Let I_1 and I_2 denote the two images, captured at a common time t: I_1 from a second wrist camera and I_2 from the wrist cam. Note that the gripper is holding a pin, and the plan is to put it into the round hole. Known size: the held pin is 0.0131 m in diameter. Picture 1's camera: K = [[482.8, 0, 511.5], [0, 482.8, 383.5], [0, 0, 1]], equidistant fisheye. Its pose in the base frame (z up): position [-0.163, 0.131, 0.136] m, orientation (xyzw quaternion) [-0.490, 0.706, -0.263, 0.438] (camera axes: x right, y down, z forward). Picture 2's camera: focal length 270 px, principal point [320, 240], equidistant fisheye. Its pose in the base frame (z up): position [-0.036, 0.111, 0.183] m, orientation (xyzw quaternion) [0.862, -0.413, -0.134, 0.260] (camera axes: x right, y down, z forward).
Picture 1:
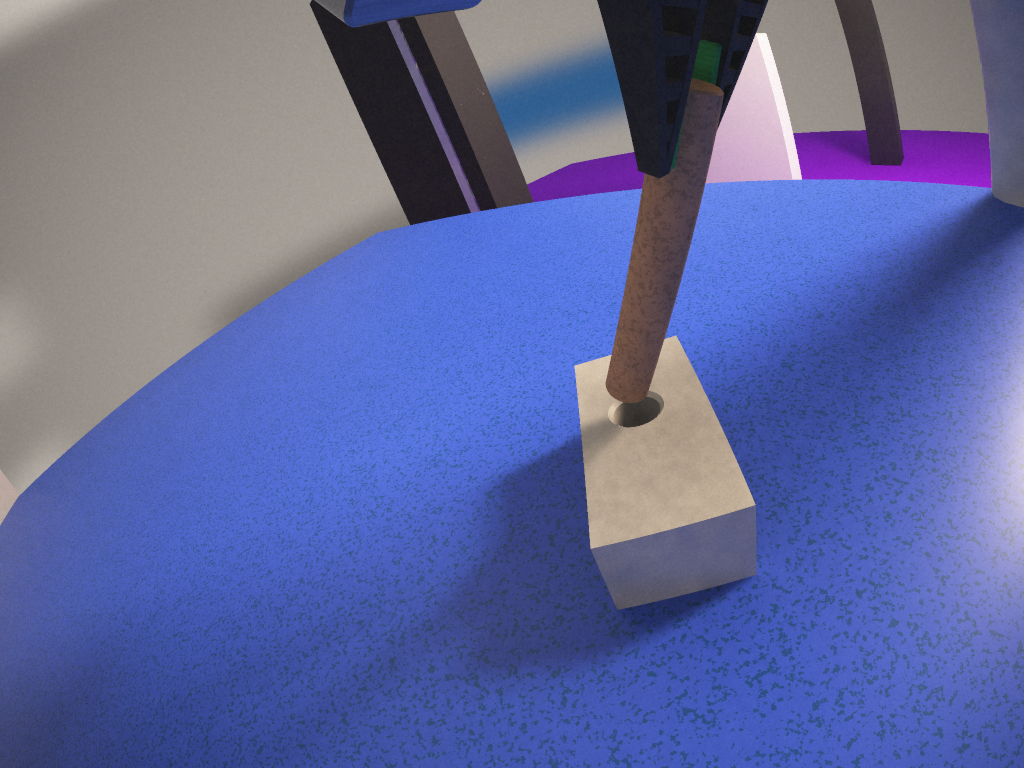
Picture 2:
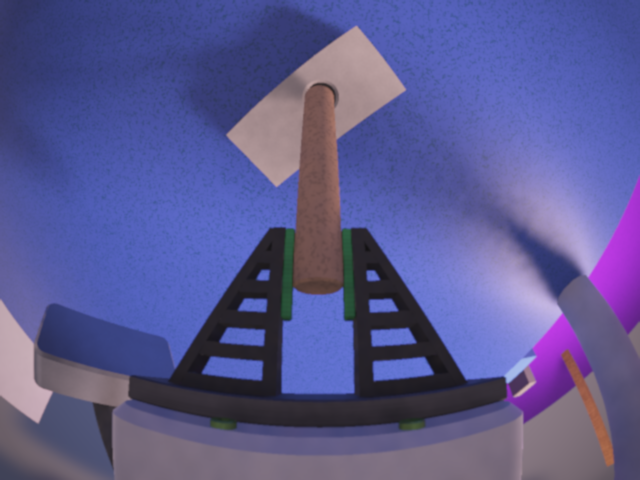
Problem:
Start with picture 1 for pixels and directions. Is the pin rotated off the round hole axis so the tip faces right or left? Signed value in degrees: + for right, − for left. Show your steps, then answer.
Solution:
Tip at [626, 387]
50 mm back along its center line: [661, 243]
If it were straight, that would be at [575, 229]
The difference has a component of 73.4 px right
At about 4.09 px/mm, that's 73.4 / 4.09 = 17.9 mm
Its rear end leans asin(17.9 / 50) = 21° that way, so its tip points left
Answer: -21
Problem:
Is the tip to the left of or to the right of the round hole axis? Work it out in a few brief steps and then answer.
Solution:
Tip at [626, 387], round hole at [635, 408]
Gap along the axis ≈ 8.3 mm
Pushed straight in, it lands at [633, 409]
Its miss has a component of 2.9 px left
Scale that way ≈ 3.23 px/mm
Offset = 2.9 / 3.23 = 0.9 mm
Answer: left
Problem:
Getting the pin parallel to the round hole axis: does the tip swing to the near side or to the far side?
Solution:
near side
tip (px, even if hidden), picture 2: [319, 96]
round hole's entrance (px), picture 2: [320, 97]
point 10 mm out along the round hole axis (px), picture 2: [320, 98]
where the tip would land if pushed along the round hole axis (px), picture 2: [319, 95]
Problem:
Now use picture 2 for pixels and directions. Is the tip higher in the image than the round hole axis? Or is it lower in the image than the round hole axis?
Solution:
higher
